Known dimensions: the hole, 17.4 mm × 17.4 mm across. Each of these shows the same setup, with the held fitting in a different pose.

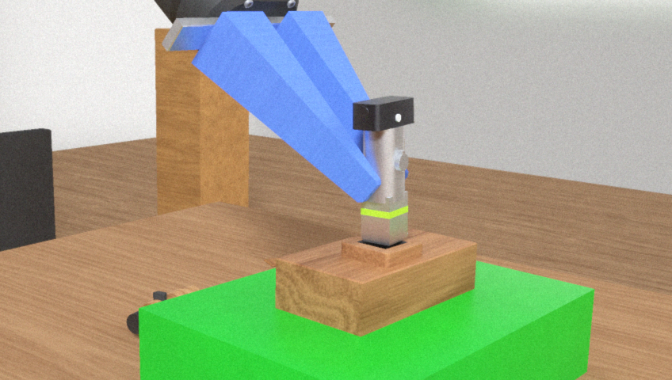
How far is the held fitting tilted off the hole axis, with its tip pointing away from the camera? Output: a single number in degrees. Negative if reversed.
1
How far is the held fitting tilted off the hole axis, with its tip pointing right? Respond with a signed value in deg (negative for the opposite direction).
3
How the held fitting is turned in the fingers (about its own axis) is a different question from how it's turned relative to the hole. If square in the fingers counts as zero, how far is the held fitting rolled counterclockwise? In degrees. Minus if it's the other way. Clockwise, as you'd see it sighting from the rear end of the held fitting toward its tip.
0
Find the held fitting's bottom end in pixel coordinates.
[384, 240]

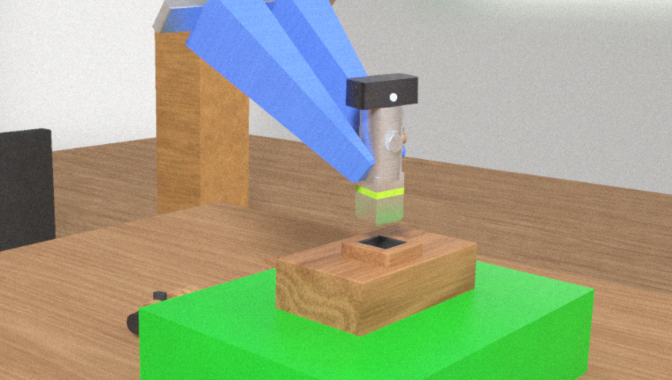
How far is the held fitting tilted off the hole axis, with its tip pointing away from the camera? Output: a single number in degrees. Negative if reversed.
5
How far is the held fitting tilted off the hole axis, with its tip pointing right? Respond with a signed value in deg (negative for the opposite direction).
1
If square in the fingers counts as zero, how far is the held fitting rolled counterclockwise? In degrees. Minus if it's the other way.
-14
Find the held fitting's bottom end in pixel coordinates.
[378, 219]

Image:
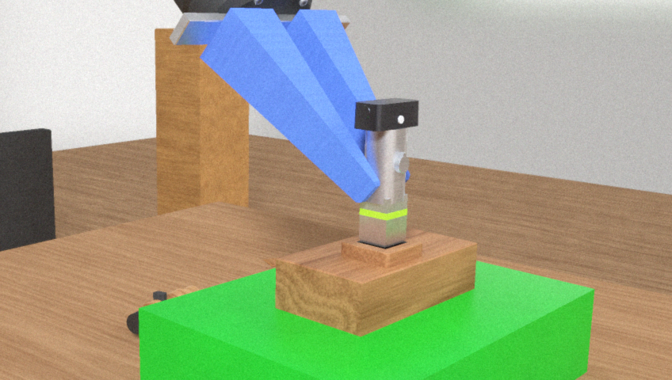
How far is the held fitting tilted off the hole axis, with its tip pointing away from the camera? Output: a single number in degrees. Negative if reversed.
0
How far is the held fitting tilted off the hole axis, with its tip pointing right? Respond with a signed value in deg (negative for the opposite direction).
0
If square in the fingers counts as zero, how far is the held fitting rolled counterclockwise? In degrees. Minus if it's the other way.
0
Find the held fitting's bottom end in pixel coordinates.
[382, 241]

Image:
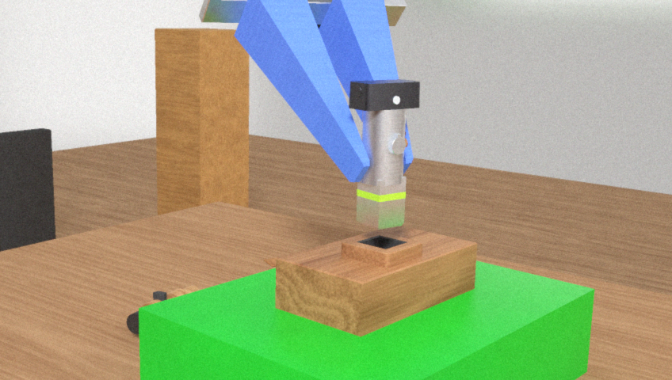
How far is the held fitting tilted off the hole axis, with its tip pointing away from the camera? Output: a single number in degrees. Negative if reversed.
0
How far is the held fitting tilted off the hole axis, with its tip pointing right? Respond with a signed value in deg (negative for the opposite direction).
0
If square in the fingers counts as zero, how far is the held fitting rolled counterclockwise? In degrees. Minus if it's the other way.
8
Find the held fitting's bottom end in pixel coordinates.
[380, 224]

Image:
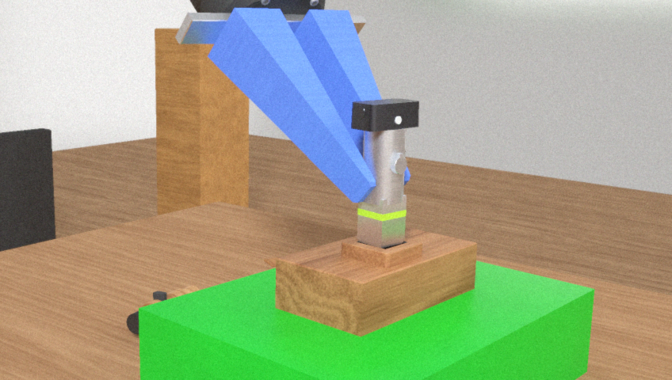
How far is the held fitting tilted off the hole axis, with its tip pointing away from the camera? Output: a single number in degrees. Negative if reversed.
0
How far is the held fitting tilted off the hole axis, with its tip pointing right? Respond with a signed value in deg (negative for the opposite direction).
0
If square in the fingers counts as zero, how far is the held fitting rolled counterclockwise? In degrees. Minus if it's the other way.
0
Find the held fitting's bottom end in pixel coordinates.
[380, 242]

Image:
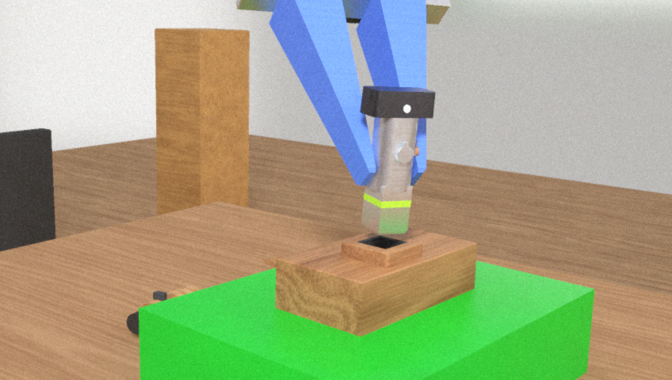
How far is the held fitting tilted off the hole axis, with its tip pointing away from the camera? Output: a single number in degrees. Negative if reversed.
2
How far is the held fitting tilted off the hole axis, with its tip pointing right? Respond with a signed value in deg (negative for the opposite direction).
-4
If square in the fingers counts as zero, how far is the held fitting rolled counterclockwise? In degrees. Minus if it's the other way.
7
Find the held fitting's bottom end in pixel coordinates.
[383, 229]

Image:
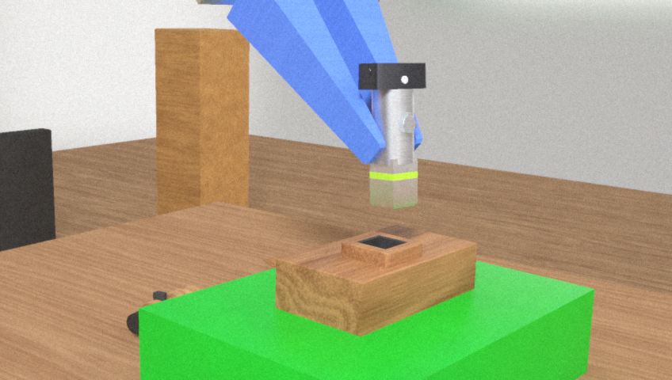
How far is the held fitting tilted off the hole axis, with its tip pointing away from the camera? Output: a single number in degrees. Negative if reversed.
-4
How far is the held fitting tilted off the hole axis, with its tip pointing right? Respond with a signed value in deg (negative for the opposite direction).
3
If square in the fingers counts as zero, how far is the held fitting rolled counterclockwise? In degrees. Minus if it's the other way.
1
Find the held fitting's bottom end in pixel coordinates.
[393, 205]

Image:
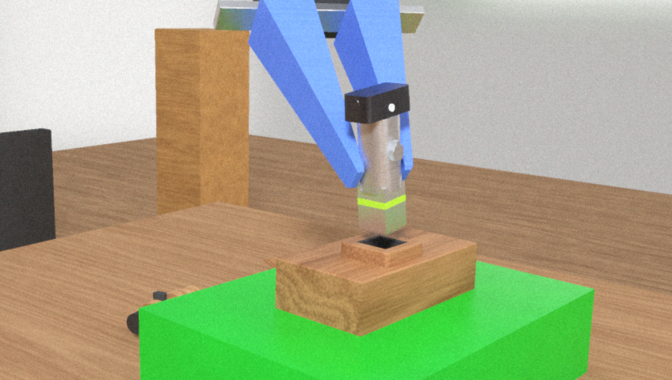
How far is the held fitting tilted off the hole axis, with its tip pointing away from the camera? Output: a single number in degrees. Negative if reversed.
6
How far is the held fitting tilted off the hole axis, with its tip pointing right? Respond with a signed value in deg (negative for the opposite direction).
4
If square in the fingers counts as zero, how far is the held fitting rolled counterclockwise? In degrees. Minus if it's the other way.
27
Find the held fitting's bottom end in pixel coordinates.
[382, 228]
